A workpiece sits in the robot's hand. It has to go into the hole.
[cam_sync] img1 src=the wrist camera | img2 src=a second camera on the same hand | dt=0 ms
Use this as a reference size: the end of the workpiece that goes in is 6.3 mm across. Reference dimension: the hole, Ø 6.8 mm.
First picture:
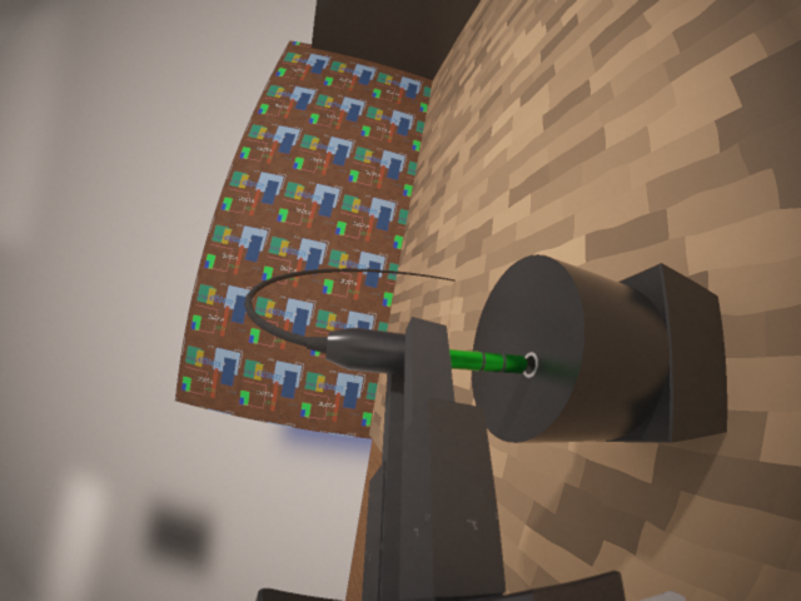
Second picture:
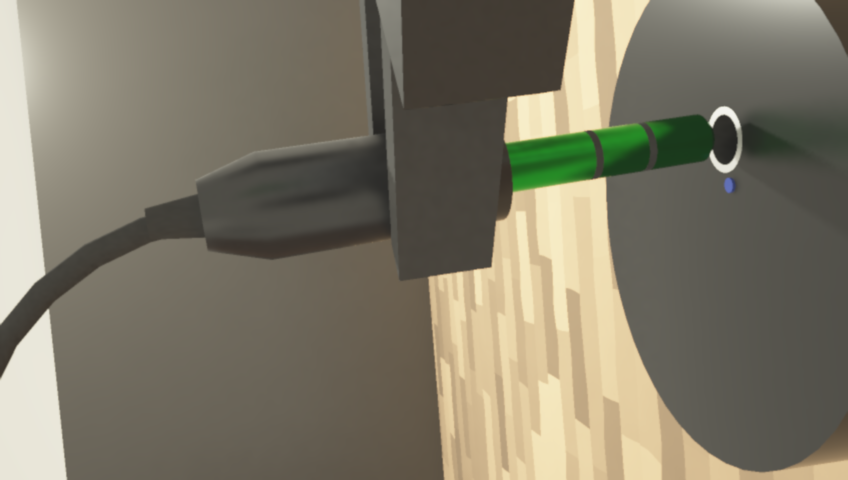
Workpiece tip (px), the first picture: [524, 364]
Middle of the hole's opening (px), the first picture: [530, 364]
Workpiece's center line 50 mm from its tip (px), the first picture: [379, 351]
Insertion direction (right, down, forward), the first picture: [0.95, 0.20, 0.25]
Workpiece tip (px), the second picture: [705, 137]
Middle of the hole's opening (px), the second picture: [724, 139]
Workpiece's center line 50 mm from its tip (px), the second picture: [336, 194]
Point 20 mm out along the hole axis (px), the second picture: [583, 149]
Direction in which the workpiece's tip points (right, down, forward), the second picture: [0.96, -0.17, 0.24]
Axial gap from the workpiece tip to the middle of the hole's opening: 3 mm
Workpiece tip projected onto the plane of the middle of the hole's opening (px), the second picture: [725, 135]
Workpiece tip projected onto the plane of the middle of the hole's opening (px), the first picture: [530, 365]
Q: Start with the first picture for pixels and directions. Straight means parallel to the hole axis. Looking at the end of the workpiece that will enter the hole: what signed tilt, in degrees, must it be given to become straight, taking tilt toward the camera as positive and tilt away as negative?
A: -4.3°
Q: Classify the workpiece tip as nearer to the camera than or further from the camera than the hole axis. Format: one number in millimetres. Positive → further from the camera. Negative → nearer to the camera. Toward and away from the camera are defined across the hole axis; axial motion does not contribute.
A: -1
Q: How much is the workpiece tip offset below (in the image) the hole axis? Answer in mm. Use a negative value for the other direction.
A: 0
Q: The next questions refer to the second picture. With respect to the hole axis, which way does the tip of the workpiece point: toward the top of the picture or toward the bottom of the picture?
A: Up
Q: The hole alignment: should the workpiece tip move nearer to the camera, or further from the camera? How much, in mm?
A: 0 mm
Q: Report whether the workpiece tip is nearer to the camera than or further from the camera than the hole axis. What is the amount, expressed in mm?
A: 0 mm
